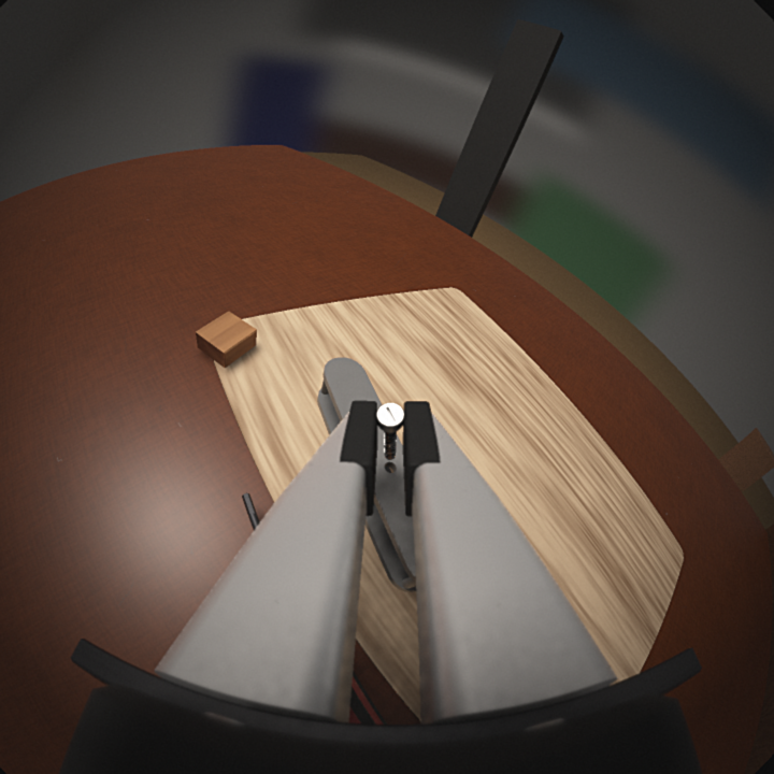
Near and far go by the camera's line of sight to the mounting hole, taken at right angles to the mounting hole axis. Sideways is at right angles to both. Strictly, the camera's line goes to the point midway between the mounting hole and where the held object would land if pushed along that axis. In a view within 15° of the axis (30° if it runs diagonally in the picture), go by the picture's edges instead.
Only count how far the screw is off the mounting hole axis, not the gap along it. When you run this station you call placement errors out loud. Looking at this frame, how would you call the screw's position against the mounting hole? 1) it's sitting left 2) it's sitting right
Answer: 1

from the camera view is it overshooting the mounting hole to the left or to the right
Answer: to the left

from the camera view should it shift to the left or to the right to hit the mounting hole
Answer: to the right

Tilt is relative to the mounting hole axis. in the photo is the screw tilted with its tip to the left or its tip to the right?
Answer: right

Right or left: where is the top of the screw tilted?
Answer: left

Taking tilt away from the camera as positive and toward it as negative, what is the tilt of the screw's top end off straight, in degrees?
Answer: -15.5°

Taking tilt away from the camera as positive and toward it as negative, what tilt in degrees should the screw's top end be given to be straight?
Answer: +15.5°
